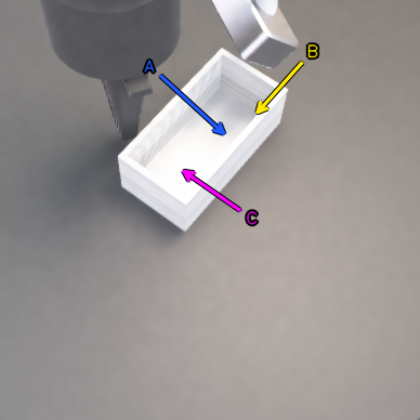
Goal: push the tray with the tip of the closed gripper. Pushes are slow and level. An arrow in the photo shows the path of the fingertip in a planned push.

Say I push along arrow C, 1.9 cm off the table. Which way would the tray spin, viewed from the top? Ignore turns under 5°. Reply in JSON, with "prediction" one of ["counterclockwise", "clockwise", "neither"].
{"prediction": "clockwise"}
